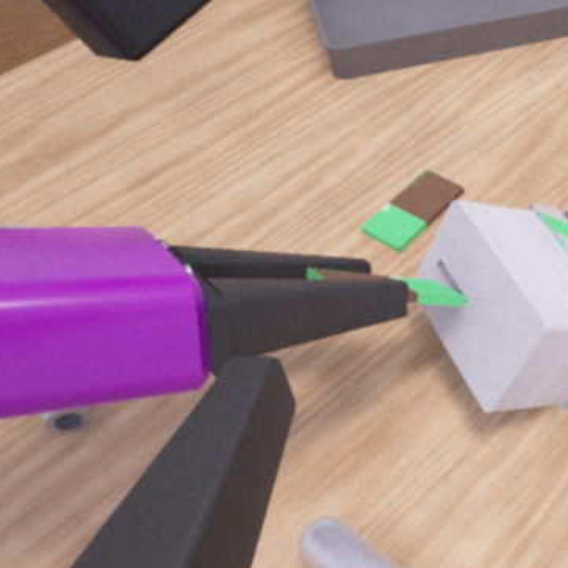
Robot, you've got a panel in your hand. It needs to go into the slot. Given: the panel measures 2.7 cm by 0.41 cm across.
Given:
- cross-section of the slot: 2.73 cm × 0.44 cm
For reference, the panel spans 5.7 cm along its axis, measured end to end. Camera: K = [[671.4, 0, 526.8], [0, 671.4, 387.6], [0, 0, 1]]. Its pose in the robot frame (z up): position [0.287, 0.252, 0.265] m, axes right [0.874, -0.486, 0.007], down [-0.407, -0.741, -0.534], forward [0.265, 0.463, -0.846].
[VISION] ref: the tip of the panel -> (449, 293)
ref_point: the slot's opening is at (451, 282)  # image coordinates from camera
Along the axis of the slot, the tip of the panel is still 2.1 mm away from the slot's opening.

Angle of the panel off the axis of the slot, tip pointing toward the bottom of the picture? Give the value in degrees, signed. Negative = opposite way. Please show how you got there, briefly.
Tip at (449, 293)
10 mm back along its center line: (429, 291)
If it were straight, that would be at (429, 292)
The difference has a component of 1.0 px toward the top of the picture
At about 2.41 px/mm, that's 1.0 / 2.41 = 0.4 mm
Its tail end leans asin(0.4 / 10) = 2° that way, so its tip points toward the bottom of the picture
Answer: 2
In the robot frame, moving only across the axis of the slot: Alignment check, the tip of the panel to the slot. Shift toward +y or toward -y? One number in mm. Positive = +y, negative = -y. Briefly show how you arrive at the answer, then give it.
Move toward the bottom of the picture ≈ -4.5 mm, along [-0.40, -0.65, -0.65]
Move further from the camera ≈ 1.5 mm, along [-0.34, 0.76, -0.55]
y: -4.5 × -0.65 + 1.5 × 0.76 = 4.1 mm
Answer: 4.1
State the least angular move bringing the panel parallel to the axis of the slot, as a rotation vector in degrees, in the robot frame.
[2, 0, 3]
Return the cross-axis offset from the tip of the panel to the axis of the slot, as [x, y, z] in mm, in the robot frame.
[1.3, 4.1, 2.1]
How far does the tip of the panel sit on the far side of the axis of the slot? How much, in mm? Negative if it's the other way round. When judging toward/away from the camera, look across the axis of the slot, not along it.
-1.5
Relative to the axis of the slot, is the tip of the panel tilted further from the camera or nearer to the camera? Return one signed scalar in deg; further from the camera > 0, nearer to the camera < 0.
-3
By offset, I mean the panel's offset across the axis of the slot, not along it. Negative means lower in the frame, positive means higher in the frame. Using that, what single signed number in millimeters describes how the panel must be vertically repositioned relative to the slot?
+4.5 mm
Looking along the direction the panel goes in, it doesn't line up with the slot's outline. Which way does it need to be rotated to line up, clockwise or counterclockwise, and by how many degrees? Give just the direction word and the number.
clockwise 26
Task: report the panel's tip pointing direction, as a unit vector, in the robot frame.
[0.85, -0.06, -0.53]
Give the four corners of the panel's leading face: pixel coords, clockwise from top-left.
(434, 280), (467, 297), (465, 306), (432, 289)
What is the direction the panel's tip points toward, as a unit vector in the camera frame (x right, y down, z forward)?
[0.77, -0.02, 0.64]
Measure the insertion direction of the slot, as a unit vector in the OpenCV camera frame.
[0.74, -0.06, 0.67]
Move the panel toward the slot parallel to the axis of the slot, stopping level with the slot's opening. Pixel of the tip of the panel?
(453, 293)
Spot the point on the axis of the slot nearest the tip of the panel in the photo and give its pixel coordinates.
(447, 282)
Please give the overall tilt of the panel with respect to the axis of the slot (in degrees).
4 deg
